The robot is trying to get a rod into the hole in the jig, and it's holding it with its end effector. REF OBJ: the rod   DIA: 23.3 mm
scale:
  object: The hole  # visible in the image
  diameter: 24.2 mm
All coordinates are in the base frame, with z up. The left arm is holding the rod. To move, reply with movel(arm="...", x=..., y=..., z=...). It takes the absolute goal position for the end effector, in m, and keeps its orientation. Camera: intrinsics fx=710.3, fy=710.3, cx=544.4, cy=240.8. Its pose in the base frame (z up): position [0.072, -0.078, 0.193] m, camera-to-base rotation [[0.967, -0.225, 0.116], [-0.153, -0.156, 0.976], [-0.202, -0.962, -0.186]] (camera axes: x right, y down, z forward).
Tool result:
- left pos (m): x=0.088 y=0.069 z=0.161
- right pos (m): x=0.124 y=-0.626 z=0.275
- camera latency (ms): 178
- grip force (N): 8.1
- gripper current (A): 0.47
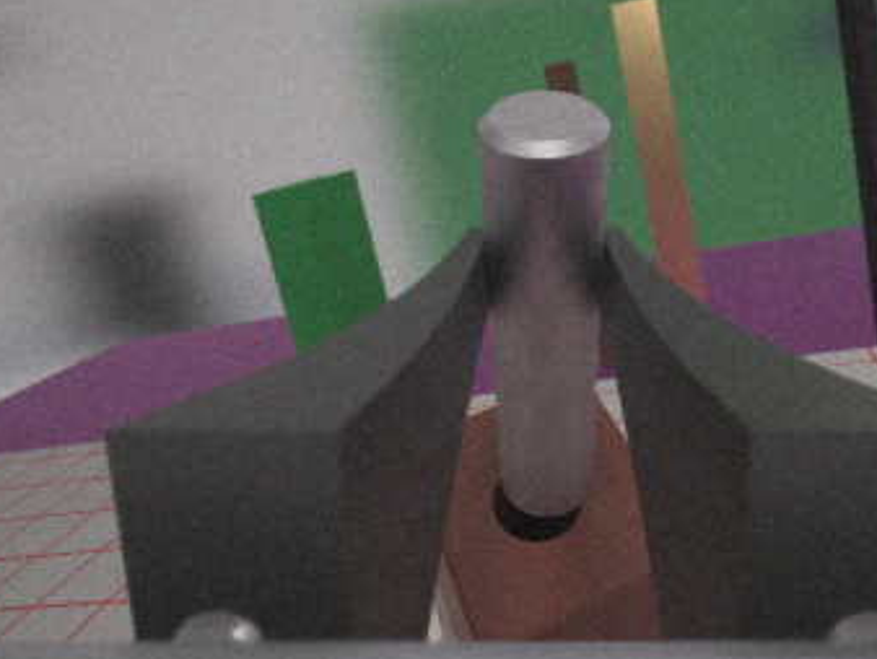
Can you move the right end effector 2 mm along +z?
movel(arm="right", x=0.124, y=-0.626, z=0.277)

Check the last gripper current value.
0.47 A
